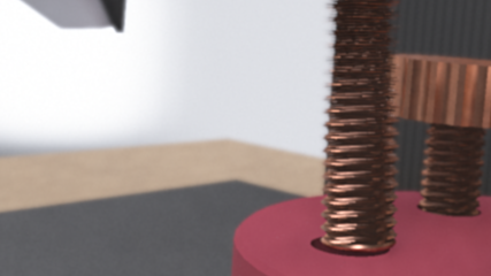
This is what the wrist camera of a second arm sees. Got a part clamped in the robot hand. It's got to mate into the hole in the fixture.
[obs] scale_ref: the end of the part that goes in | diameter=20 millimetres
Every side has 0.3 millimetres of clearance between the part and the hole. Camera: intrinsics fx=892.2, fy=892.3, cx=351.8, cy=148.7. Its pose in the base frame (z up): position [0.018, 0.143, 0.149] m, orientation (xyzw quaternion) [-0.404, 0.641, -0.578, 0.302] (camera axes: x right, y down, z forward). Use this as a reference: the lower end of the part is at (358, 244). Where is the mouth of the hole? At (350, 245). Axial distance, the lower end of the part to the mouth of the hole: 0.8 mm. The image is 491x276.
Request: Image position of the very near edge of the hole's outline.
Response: (349, 256)
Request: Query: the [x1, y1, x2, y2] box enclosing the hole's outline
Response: [310, 235, 389, 256]
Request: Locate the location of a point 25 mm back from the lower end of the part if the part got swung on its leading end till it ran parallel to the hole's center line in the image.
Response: (366, 148)
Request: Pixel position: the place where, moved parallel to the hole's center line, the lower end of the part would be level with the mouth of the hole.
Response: (358, 247)
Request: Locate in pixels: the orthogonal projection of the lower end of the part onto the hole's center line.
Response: (350, 242)
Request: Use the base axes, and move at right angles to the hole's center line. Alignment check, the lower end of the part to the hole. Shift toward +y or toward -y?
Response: +y
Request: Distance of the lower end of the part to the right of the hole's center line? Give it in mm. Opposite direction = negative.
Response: 2
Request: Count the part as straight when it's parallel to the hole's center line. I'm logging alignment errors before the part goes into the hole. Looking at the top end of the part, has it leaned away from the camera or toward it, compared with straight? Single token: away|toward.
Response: away
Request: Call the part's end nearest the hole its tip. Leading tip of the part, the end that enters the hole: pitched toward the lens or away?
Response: Toward the lens
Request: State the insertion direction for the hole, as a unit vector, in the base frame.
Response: [0.00, 0.00, -1.00]
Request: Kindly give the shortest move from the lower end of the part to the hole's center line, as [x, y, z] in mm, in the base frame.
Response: [1.8, 1.5, 0.0]
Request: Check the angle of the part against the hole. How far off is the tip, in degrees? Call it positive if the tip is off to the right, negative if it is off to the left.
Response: +4°
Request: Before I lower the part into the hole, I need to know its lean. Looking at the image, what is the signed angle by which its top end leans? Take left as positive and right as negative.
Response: 4°
